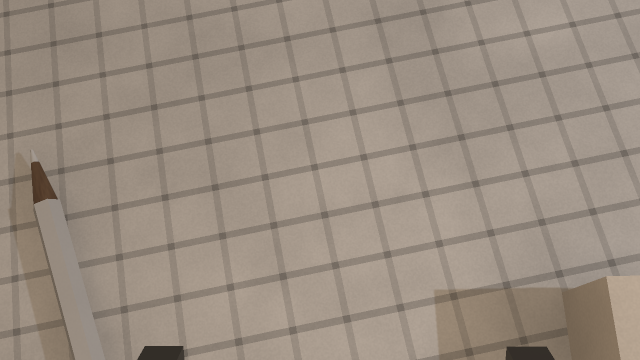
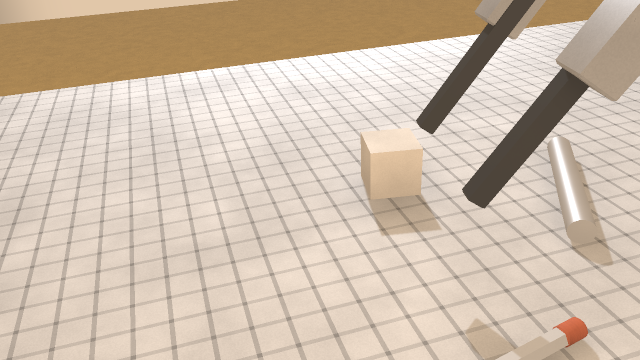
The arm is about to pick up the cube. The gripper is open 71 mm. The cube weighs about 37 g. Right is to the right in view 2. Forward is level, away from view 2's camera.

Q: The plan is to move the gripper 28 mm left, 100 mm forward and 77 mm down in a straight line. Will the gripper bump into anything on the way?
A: Yes.
